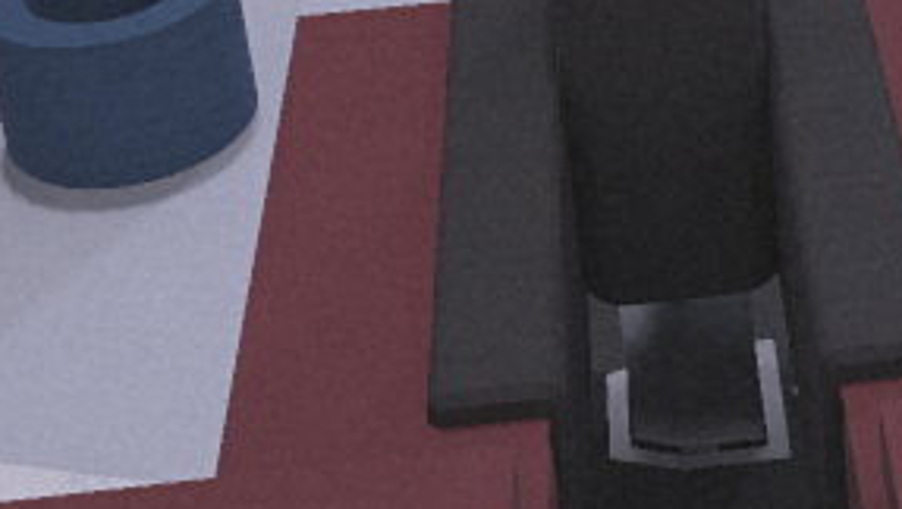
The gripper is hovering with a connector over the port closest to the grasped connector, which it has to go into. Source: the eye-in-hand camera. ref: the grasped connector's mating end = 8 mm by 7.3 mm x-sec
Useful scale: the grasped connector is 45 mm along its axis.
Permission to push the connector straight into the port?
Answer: Yes. It's lined up and straight, so guide it straight in.
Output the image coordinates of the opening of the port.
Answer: (695, 406)
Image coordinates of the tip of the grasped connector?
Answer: (694, 403)
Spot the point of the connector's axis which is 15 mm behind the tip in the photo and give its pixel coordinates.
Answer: (674, 186)
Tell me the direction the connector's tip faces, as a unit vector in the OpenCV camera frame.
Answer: [0.06, 0.91, 0.41]
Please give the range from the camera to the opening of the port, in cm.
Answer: 14.6 cm
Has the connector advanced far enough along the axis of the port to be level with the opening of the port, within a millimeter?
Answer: Yes
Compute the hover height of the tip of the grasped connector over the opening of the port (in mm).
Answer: 0
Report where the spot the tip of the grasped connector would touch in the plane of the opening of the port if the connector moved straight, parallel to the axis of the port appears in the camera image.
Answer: (695, 406)
